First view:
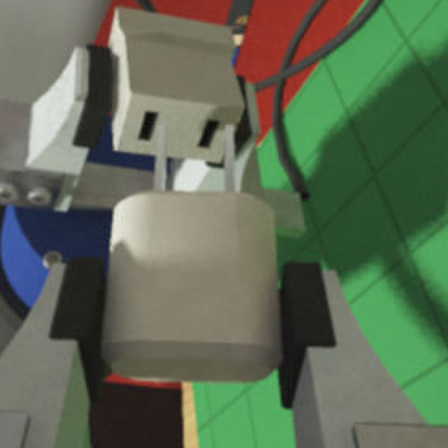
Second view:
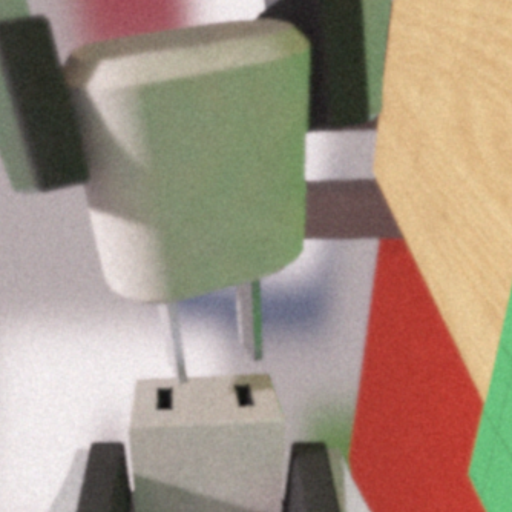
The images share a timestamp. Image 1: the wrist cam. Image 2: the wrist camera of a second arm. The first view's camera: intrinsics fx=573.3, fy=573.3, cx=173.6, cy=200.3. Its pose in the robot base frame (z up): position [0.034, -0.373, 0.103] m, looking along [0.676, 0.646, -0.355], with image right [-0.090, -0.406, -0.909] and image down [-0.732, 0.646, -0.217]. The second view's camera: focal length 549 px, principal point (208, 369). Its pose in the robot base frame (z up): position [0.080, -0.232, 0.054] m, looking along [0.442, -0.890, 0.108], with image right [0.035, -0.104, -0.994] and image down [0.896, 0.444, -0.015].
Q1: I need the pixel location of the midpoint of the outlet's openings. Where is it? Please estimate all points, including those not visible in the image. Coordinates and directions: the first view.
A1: (178, 130)
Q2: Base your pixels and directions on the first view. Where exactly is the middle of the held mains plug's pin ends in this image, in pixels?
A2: (195, 133)
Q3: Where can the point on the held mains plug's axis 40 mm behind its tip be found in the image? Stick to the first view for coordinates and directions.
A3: (191, 335)
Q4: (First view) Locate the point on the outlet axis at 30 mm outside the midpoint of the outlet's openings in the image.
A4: (199, 248)
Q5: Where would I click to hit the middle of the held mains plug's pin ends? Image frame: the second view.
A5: (215, 362)
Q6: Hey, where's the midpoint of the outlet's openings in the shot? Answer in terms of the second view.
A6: (204, 396)
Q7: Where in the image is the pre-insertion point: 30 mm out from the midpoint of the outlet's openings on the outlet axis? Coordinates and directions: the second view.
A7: (200, 202)
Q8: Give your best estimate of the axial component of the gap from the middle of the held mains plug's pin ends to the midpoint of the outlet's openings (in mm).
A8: 4.4 mm
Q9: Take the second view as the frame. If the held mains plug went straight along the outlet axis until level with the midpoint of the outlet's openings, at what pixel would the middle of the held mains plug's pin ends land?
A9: (215, 386)
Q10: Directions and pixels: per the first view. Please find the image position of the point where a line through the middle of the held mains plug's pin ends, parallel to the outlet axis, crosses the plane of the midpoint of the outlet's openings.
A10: (192, 118)
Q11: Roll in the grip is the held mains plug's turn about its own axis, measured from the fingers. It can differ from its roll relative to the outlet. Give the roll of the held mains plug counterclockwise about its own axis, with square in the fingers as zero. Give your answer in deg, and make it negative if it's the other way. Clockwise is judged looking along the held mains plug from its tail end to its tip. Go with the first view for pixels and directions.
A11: 0.0
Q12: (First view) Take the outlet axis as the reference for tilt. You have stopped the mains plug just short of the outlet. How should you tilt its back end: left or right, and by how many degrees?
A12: Right, 9.8°
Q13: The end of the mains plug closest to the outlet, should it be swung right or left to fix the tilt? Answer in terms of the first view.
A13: It should be swung left.
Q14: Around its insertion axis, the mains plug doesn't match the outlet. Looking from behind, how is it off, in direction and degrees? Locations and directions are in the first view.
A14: Counter-clockwise by 16.4°
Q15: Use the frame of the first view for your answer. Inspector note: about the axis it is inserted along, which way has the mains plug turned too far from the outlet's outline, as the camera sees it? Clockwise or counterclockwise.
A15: counterclockwise
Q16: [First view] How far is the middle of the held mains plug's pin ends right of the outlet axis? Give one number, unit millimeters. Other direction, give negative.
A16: 3.2
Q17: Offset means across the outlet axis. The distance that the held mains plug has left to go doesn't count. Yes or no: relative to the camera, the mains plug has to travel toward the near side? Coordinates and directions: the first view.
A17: No
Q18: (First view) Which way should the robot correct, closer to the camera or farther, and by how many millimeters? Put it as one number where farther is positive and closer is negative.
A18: +2.3 mm
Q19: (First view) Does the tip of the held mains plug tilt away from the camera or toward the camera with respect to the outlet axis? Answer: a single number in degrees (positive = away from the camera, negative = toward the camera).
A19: -9.9
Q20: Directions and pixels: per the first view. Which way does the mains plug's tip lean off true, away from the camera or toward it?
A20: Toward
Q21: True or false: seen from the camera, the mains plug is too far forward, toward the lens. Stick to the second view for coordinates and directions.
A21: False
